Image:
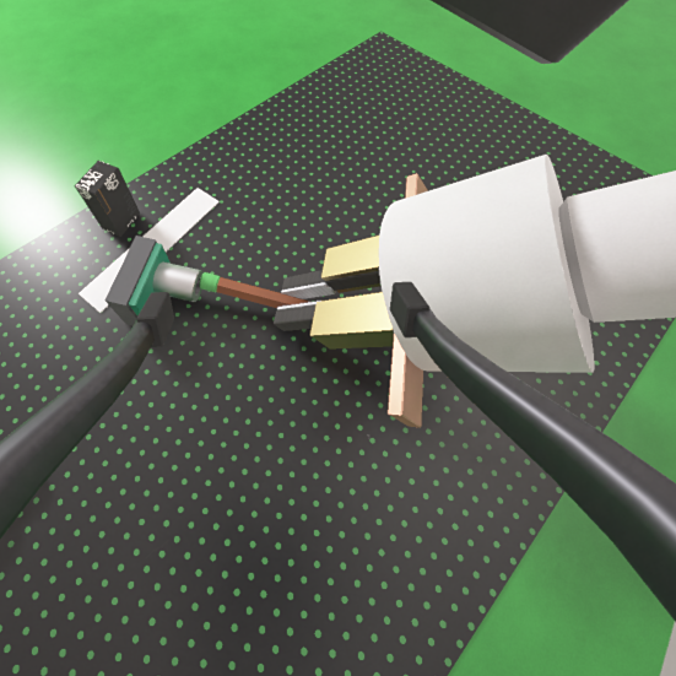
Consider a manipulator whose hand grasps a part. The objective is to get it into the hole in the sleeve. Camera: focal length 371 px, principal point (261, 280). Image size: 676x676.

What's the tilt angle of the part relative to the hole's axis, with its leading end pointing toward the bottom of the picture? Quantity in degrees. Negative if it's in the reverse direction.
-3

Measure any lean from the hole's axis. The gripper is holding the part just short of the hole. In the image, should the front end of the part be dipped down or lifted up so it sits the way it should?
down

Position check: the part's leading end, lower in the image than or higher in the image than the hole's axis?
Higher

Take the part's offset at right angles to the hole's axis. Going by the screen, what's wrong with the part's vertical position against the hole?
It's high

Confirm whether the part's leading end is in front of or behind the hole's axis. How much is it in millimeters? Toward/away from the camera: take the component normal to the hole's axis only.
Hard to tell from this view: somewhere between 4.0 mm in front and 8.0 mm behind. A closer look or another angle would help.

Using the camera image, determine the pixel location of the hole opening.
(198, 286)

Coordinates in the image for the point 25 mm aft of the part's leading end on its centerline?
(239, 290)

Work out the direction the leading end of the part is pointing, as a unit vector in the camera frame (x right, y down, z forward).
[-0.97, -0.26, 0.03]

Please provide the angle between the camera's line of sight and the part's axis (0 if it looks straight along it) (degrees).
79

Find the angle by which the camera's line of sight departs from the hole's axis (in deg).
74

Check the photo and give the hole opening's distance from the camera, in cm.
23.6 cm

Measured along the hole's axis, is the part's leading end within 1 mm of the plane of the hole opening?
Yes

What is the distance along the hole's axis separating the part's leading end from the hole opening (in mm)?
0.6

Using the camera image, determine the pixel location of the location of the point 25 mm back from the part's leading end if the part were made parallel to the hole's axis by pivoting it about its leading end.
(239, 288)

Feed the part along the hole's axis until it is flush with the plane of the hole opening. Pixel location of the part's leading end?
(200, 279)

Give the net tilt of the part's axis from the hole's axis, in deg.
6
